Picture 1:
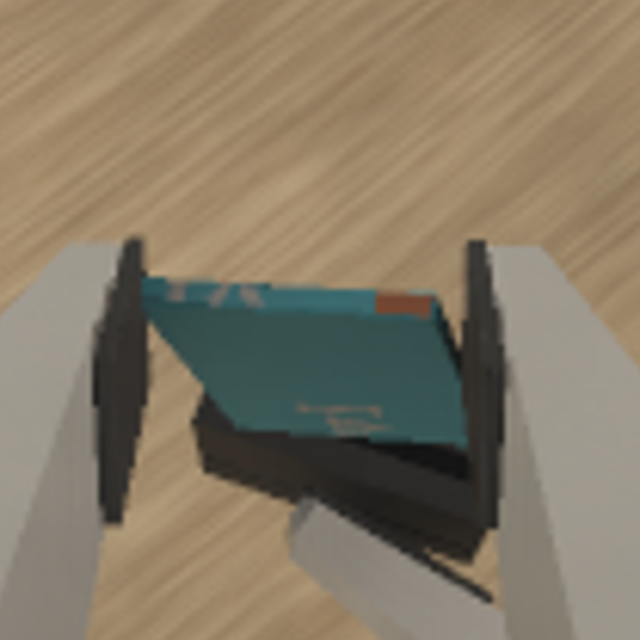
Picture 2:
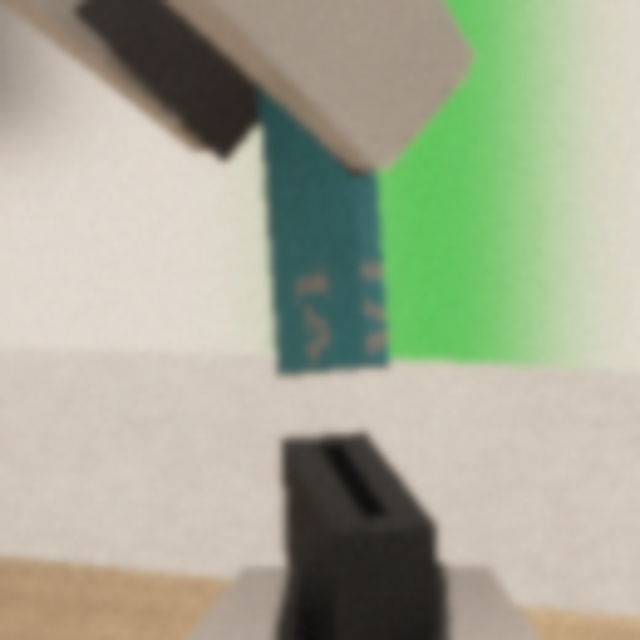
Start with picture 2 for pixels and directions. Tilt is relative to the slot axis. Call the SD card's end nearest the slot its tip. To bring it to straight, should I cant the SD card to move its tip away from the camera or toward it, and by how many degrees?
Tip away from the camera, 14°
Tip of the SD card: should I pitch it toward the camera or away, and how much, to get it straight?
Away, 14°
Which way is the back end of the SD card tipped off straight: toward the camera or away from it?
The back end is tipped away from the camera.
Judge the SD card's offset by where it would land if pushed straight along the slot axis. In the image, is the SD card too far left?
Yes
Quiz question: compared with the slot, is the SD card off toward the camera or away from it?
Toward it
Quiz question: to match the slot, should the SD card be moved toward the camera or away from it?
Away from it
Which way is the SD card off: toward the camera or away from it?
Toward the camera, 1 mm.
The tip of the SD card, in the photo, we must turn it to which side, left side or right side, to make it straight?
left
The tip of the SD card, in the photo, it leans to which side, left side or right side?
right
